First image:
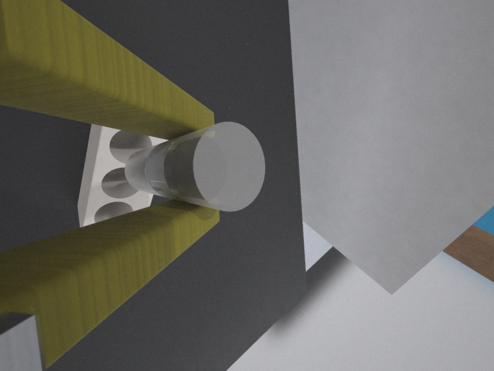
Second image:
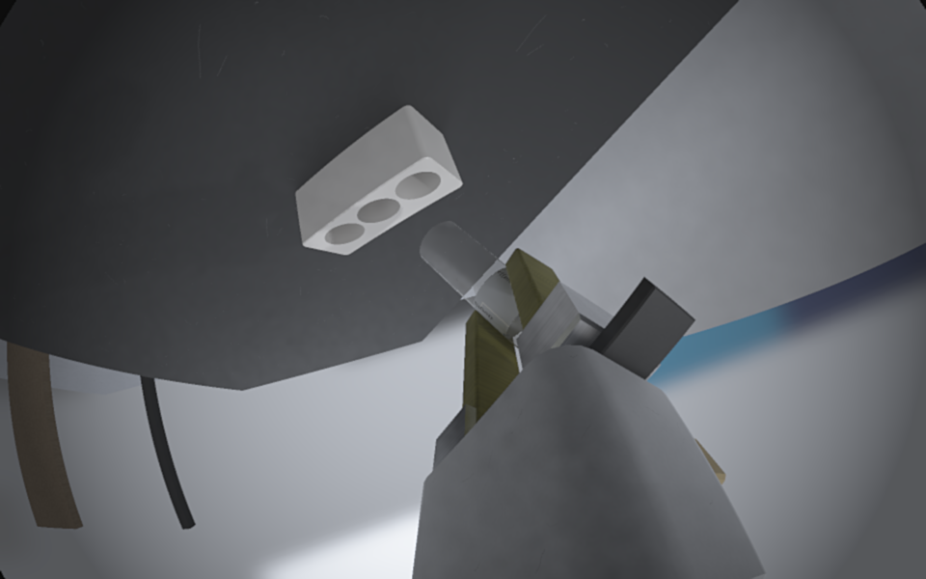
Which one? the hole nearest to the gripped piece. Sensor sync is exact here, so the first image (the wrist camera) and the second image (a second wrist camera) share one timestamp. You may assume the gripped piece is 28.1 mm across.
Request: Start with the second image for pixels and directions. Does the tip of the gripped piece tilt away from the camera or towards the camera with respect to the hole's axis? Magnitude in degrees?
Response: 17° away

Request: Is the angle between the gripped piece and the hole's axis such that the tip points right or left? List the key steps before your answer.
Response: Tip at (437, 240)
50 mm back along its center line: (497, 292)
If it were straight, that would be at (465, 320)
The difference has a component of 37.9 px right
At about 1.85 px/mm, that's 37.9 / 1.85 = 20.5 mm
Its back end leans asin(20.5 / 50) = 24° that way, so its tip points left
Final answer: left

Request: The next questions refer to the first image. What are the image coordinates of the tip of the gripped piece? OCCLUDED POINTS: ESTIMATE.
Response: (148, 171)

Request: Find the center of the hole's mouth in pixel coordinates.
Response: (132, 147)

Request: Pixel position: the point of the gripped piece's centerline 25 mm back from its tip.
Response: (160, 170)

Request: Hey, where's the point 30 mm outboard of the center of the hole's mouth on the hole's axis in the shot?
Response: (142, 164)

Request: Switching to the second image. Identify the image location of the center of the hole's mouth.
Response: (418, 186)

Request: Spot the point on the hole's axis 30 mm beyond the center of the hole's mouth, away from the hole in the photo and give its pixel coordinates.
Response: (431, 226)

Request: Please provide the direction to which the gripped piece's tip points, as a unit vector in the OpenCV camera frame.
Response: [-0.66, -0.62, 0.42]

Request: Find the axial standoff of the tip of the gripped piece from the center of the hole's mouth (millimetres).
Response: 39.6

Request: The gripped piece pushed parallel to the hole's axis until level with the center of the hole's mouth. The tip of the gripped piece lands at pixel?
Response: (419, 186)

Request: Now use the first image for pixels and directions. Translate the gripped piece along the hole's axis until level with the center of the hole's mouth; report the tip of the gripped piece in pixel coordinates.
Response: (133, 146)
